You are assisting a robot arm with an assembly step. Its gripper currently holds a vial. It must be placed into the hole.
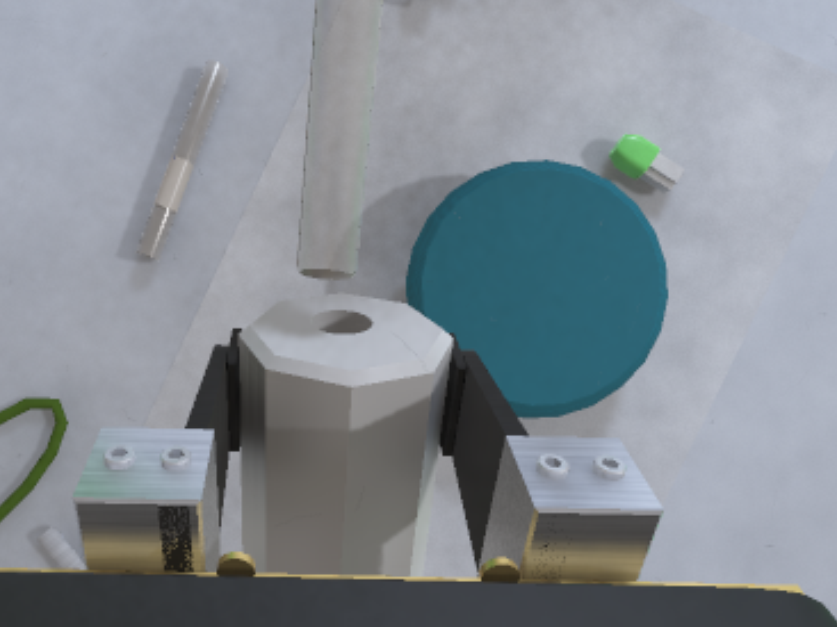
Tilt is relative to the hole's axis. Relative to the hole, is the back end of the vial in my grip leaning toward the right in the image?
Yes

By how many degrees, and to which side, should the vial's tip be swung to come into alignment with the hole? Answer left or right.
2 degrees, right

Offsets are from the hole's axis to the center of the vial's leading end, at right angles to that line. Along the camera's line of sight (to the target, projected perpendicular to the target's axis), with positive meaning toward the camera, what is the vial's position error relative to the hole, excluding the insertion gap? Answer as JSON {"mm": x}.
{"mm": 3}

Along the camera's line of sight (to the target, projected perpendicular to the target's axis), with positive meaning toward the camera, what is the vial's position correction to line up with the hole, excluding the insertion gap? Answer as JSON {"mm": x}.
{"mm": -3}

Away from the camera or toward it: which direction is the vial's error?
Toward the camera.

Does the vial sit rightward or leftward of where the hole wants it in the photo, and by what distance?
Leftward, 3 mm

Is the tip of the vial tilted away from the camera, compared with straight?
No

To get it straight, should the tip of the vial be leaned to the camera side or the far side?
Lean it 8° to the far side.
